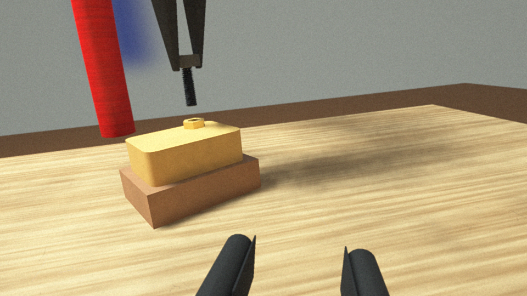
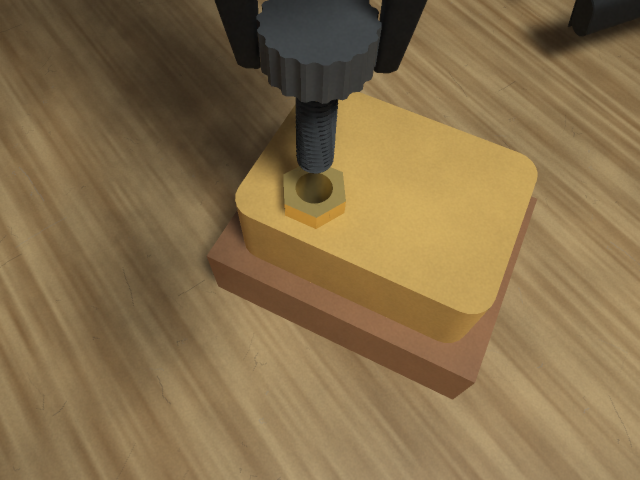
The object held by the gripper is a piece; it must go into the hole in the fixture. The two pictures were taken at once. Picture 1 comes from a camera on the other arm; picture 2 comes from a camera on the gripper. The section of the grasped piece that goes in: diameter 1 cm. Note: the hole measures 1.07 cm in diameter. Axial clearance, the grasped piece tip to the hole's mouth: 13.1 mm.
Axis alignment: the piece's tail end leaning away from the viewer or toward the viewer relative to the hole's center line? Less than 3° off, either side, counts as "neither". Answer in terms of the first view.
neither
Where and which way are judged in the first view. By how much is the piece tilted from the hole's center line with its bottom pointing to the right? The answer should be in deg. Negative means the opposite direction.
0
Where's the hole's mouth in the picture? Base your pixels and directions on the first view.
x=193, y=120
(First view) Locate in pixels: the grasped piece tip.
x=191, y=105
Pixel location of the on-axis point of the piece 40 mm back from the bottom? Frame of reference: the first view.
x=185, y=58
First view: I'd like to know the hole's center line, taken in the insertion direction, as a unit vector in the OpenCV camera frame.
[0.08, 0.95, 0.30]
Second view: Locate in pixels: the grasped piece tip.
x=315, y=159
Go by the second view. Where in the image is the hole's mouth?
x=314, y=187
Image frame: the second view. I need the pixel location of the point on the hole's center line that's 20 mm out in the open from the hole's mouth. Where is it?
x=315, y=143
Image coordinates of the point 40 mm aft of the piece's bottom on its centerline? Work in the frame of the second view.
x=318, y=33
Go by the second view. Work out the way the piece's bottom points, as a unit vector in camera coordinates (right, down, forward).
[-0.03, 0.48, 0.88]
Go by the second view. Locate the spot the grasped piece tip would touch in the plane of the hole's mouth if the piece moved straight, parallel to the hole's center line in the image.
x=314, y=187
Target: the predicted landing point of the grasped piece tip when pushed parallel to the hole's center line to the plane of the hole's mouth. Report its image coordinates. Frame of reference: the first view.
x=193, y=120
